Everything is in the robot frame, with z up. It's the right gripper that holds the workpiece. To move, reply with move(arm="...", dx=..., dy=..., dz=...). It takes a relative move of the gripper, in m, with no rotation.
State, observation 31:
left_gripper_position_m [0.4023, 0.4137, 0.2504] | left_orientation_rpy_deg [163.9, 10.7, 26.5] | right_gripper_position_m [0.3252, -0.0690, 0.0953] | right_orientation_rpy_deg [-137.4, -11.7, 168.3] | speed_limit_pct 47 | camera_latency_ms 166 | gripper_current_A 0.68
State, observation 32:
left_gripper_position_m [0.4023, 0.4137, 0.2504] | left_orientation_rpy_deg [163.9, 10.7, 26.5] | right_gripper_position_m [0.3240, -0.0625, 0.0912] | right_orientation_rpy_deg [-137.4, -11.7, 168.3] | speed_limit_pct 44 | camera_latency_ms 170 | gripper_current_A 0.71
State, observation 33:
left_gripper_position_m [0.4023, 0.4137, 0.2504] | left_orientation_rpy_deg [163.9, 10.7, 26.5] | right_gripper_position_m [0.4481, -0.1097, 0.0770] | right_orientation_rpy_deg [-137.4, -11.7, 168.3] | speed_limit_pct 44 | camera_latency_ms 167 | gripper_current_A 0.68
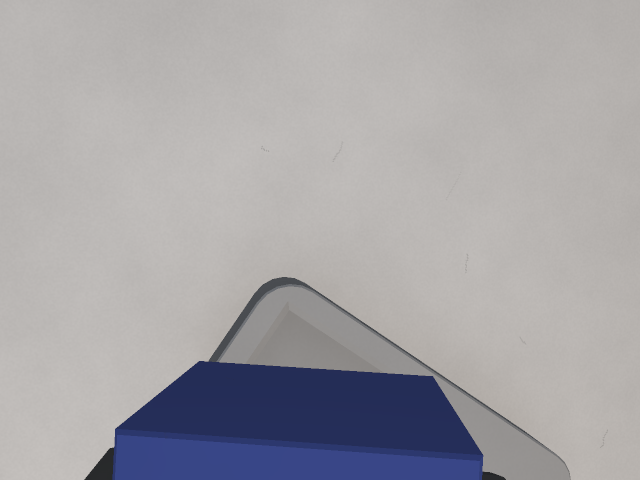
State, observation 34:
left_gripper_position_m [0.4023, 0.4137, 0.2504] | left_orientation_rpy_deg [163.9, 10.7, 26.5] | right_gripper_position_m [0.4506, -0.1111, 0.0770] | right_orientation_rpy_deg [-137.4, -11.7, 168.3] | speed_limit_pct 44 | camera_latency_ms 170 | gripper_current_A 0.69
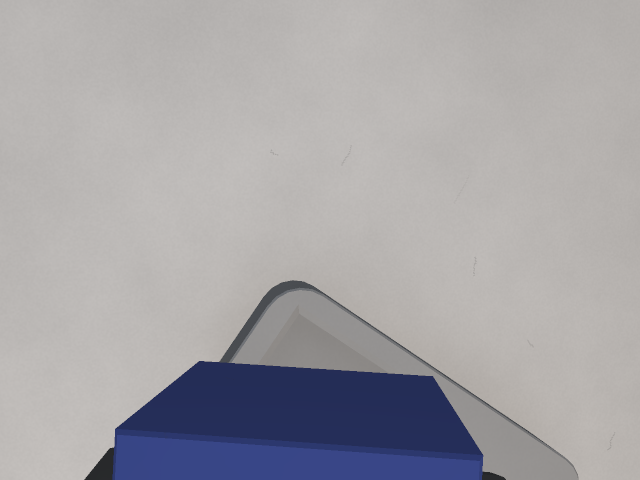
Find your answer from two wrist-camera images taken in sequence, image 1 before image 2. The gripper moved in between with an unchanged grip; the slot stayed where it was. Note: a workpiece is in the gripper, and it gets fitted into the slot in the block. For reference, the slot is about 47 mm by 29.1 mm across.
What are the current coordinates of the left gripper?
[0.4023, 0.4137, 0.2504]
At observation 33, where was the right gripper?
[0.4481, -0.1097, 0.0770]
